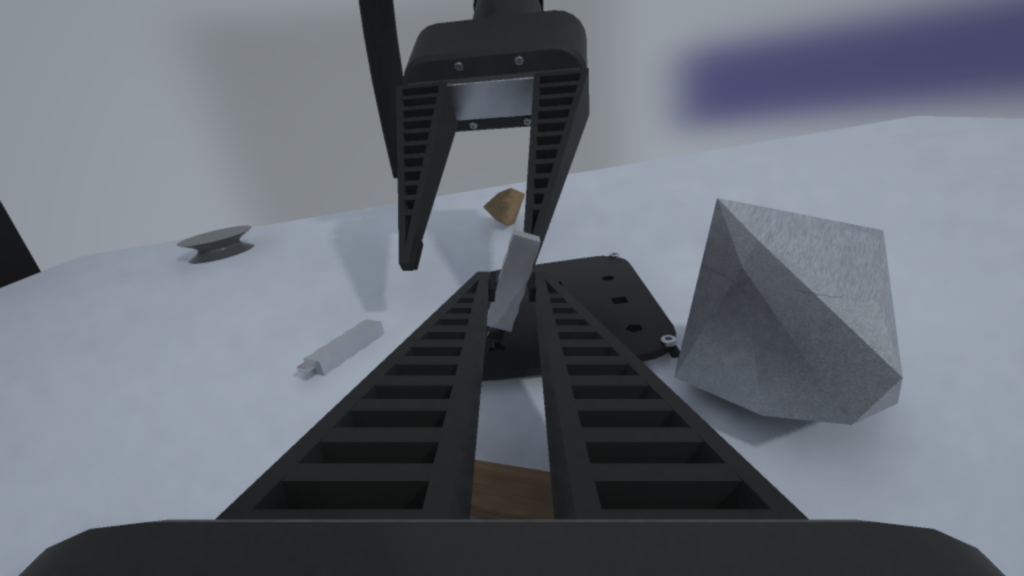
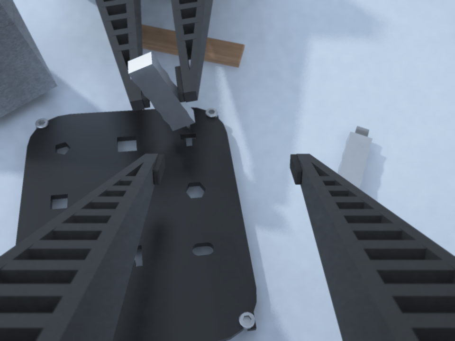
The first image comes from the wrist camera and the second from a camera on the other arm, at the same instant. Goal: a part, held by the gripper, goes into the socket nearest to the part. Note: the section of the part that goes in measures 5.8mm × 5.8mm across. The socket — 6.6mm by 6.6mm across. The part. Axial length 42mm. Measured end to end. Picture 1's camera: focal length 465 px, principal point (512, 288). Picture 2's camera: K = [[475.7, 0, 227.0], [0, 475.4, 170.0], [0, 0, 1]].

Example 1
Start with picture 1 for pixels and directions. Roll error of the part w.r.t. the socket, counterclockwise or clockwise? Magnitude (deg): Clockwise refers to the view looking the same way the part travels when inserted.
0.0°
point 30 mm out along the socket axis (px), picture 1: (483, 275)
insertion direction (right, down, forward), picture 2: [-0.07, 0.58, 0.81]

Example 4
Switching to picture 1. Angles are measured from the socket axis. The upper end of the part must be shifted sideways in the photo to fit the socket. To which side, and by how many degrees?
Left, 24.8°

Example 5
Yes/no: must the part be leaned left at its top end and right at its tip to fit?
yes
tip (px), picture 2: (188, 127)
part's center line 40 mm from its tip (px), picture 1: (525, 239)
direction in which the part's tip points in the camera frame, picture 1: [-0.29, 0.88, 0.37]
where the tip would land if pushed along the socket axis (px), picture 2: (188, 135)

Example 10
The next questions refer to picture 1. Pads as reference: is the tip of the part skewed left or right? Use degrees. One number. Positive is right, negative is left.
-16.6
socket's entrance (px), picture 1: (497, 346)
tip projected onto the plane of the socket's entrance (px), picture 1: (496, 348)
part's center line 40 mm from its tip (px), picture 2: (141, 65)

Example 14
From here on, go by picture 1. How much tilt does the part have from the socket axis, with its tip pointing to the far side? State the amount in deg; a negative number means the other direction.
3.7
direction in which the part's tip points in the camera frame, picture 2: [0.36, 0.49, 0.79]
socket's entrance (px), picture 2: (188, 139)
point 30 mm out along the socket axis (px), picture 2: (189, 90)
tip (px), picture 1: (494, 336)
